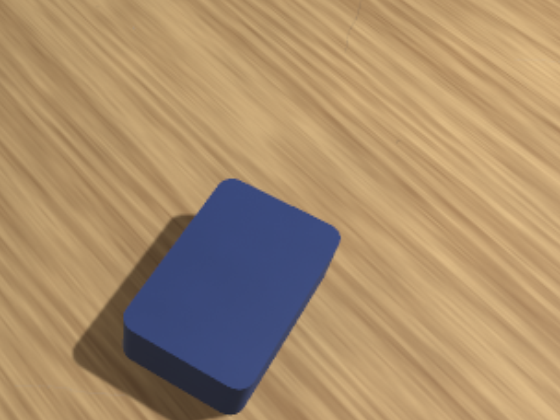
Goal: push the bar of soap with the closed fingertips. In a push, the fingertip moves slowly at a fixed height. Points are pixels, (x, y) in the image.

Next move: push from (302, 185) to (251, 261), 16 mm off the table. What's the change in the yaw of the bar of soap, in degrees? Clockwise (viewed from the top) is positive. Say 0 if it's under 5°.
0
